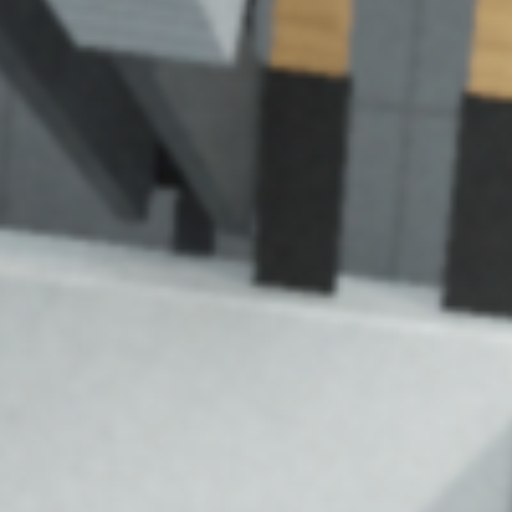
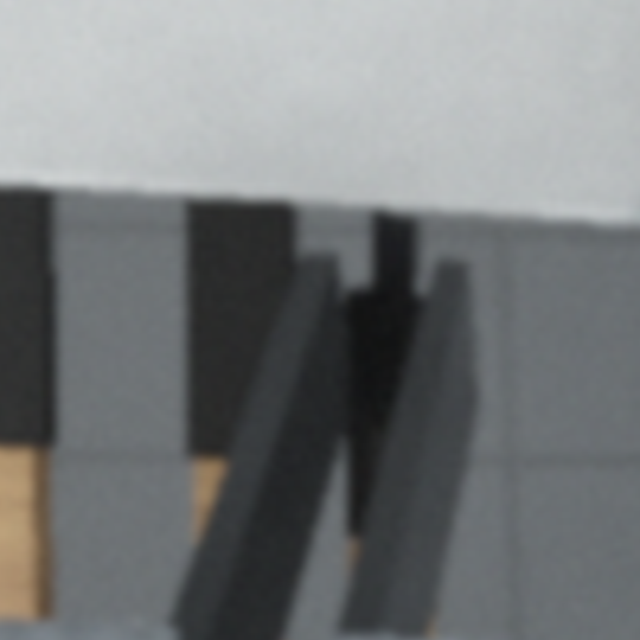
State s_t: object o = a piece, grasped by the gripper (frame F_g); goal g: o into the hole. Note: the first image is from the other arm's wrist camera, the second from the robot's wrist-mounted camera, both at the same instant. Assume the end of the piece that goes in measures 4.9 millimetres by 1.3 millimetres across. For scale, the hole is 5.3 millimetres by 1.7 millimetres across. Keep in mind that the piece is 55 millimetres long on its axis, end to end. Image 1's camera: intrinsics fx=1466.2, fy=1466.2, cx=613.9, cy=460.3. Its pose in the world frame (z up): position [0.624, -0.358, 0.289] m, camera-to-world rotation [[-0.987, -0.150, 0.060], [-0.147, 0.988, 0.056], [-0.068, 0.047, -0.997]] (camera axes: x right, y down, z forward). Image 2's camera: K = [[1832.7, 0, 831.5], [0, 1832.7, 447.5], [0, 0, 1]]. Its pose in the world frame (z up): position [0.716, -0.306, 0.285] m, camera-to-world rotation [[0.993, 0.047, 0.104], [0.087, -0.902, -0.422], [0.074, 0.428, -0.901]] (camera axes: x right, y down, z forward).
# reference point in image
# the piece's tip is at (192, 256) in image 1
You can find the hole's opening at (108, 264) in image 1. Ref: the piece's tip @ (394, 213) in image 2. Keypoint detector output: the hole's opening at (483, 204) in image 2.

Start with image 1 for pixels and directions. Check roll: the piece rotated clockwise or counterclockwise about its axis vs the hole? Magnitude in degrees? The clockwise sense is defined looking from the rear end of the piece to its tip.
Can't tell exactly from this view: somewhere between 20° clockwise and 39° counterclockwise. I'd look again from closer, or from another side.
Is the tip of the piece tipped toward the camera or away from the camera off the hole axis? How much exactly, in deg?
Hard to tell from this view: somewhere between 11° toward and 18° away. A closer look or another angle would help.
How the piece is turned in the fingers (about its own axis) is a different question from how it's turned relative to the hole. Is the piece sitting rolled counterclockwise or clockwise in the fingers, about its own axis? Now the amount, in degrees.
Can't tell exactly from this view: somewhere between 6° clockwise and 52° counterclockwise. I'd look again from closer, or from another side.
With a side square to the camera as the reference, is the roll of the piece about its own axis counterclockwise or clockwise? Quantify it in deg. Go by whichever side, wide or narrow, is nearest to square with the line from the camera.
Unclear from this view: somewhere between 19° clockwise and 39° counterclockwise. A closer look or another angle would help.
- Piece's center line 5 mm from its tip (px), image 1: (195, 216)
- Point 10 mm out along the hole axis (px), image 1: (111, 182)
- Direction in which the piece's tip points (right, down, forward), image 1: [-0.13, 0.97, 0.21]
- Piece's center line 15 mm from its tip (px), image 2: (393, 361)
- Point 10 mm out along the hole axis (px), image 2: (480, 307)
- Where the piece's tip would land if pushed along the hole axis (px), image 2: (394, 196)
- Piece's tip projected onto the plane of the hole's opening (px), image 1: (192, 269)
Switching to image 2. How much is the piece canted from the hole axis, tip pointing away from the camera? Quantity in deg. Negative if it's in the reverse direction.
-4
